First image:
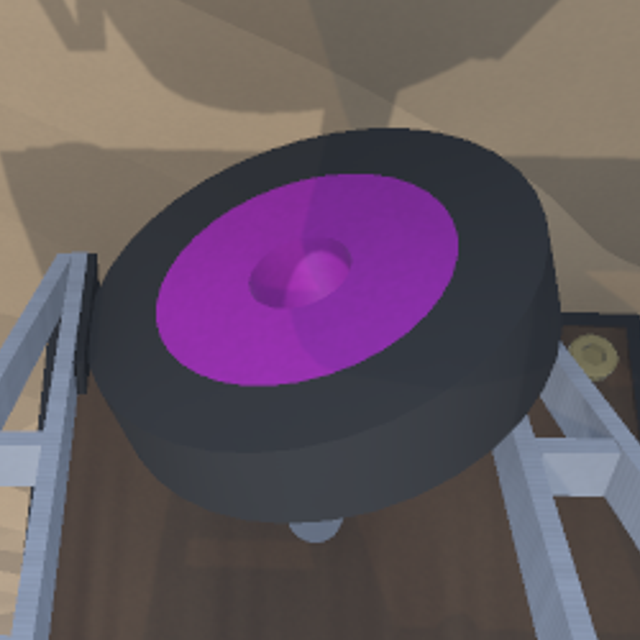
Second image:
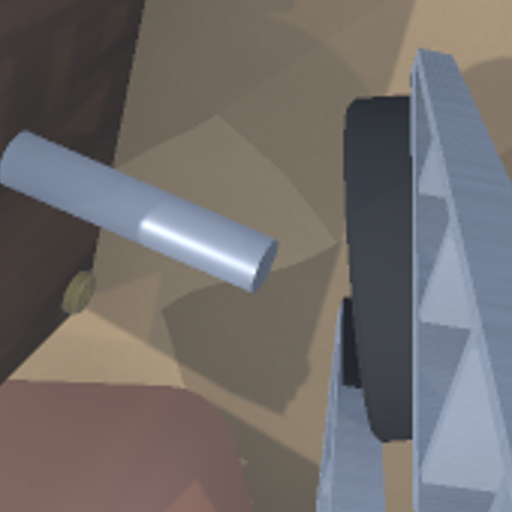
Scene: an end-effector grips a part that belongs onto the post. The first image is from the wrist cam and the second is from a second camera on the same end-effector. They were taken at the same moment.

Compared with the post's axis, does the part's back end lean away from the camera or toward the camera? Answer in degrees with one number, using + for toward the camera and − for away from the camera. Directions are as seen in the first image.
-15

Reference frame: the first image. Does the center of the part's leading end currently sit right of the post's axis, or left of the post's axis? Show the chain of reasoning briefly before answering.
Leading end at [328, 350], post at [346, 423]
Gap along the axis ≈ 10.7 mm
Pushed straight on, it lands at [316, 395]
Its miss has a component of 36.2 px left
Scale that way ≈ 10.08 px/mm
Offset = 36.2 / 10.08 = 3.6 mm
Answer: left

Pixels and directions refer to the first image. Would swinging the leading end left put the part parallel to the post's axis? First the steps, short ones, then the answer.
Leading end at [328, 350]
10 mm back along its center line: [299, 270]
If it were straight, that would be at [341, 299]
The difference has a component of 49.6 px left
At about 11.81 px/mm, that's 49.6 / 11.81 = 4.2 mm
Its back end leans asin(4.2 / 10) = 25° that way, so its leading end points right
Answer: yes

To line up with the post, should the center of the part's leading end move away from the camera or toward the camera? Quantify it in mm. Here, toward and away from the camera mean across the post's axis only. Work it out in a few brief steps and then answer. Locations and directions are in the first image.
The first image: leading end at [328, 350], post at [346, 423]
The second image: leading end at [363, 270], post at [265, 266]
Let g be the gap along the axis, d the offset away from the first image's camera, and s the offset to the right in the first image
s ≈ -3.6 mm
In the first image it looks 5.9 mm out along the axis: 0.39 g + 0.92 d + 0.04 s = 5.9
In the second image it looks 10.6 mm out along the axis: 0.98 g + 0.19 d + 0.08 s = 10.6
Solving: g = 10.7 mm, d = 2.0 mm
Answer: 2.0 mm toward
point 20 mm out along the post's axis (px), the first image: [376, 335]
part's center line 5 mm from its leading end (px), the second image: [405, 266]
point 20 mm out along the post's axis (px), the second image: [420, 333]
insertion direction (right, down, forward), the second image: [-0.92, -0.39, 0.04]
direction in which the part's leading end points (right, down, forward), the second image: [-0.99, 0.08, -0.07]
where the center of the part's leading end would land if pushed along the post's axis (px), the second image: [280, 234]

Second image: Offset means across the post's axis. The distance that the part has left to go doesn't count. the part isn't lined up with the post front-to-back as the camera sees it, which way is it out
back, away from the camera

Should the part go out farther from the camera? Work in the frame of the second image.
No
